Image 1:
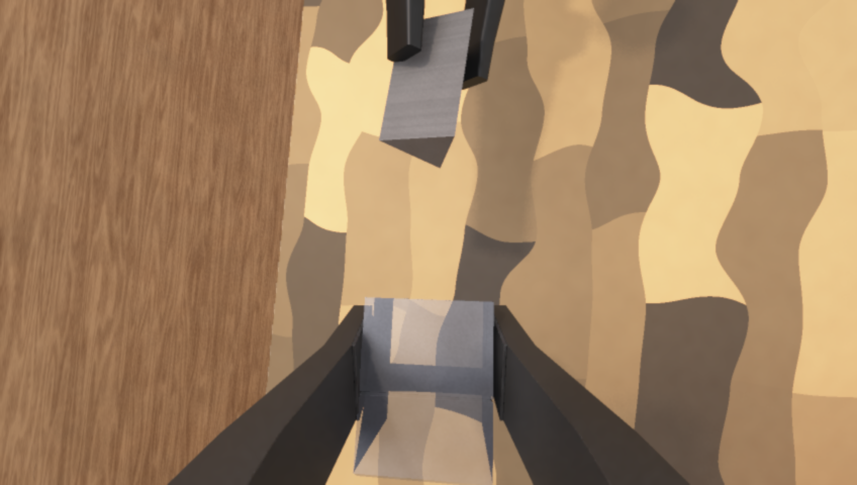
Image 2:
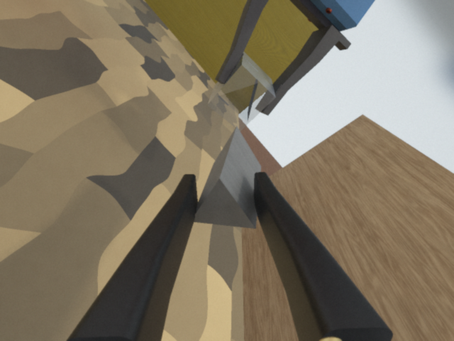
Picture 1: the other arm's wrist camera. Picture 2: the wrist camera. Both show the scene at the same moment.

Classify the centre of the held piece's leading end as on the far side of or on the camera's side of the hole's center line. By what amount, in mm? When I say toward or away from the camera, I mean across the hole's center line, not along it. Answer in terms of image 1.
Far side, 9 mm
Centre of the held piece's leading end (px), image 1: [424, 149]
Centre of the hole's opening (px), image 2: [240, 101]
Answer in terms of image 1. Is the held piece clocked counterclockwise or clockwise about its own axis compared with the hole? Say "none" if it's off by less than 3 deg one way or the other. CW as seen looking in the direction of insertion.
Counterclockwise
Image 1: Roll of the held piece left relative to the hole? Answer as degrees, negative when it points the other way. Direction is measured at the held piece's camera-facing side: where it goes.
-43
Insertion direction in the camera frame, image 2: [0.08, -0.62, 0.78]
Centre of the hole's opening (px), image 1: [433, 299]
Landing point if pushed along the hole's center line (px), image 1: [418, 299]
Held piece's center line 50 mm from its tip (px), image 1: [441, 43]
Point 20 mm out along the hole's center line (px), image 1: [435, 244]
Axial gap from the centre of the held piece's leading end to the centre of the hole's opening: 61 mm
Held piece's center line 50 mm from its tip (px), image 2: [223, 204]
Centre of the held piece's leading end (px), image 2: [236, 152]
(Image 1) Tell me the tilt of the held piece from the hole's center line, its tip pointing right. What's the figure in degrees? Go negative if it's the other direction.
-7
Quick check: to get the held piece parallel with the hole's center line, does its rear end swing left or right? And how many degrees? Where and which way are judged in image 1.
Left, 7 deg
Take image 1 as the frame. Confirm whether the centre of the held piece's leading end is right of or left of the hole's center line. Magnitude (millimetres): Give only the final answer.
Left, 6 mm
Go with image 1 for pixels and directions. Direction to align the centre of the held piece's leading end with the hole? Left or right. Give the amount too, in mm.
Right, 6 mm
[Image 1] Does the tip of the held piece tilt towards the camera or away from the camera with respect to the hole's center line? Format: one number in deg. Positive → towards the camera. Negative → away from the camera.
0
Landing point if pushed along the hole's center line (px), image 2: [240, 113]
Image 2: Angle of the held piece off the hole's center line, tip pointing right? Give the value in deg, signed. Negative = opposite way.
5
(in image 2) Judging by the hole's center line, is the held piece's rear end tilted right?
No
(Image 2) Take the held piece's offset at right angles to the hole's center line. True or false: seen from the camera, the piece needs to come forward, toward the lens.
True
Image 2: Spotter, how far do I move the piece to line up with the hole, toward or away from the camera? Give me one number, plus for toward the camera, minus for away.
+10 mm
